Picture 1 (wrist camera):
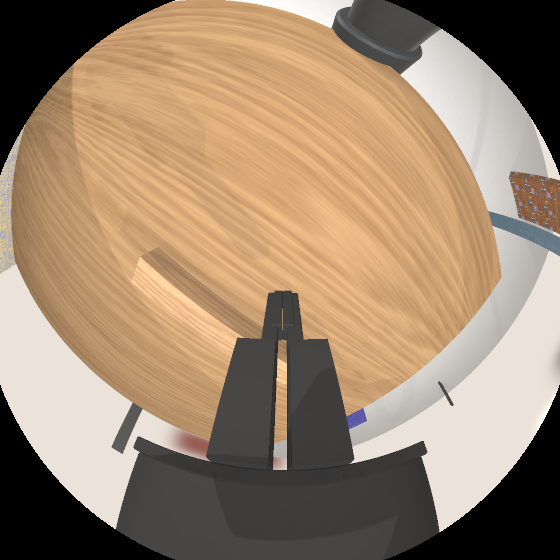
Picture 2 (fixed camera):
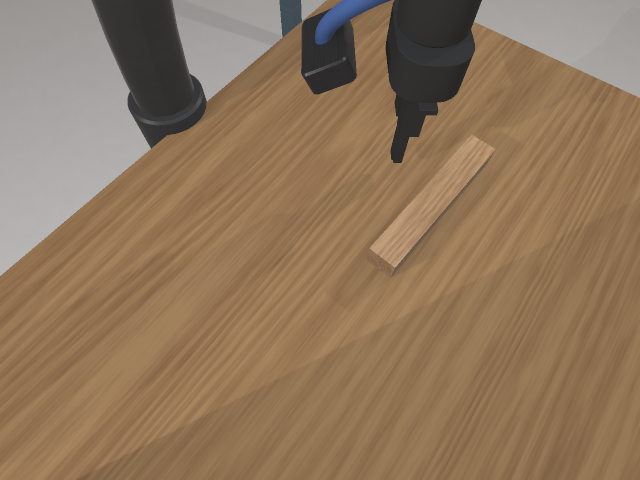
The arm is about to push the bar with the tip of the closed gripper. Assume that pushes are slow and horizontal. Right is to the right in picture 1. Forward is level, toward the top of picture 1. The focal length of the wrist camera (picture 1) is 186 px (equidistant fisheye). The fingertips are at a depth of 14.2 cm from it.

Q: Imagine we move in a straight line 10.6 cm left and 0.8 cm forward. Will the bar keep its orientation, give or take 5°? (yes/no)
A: no
